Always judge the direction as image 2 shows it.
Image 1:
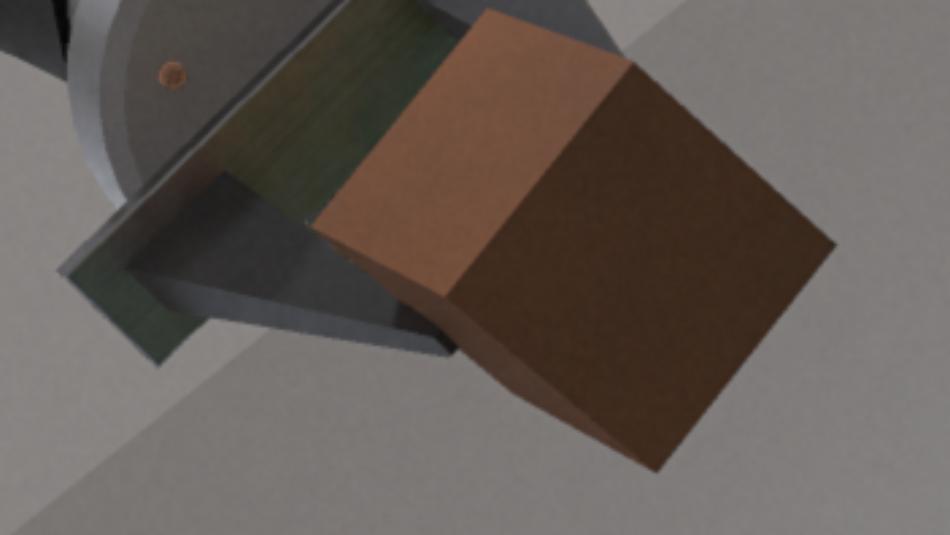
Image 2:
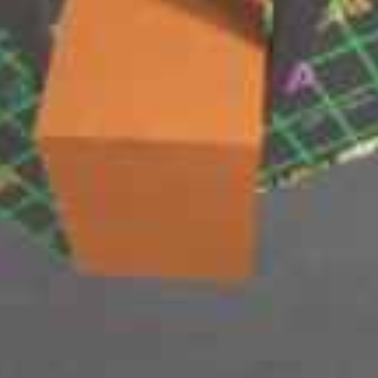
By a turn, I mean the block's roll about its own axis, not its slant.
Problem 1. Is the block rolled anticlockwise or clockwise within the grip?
clockwise
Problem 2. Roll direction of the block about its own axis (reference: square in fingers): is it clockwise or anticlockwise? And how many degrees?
6 degrees clockwise
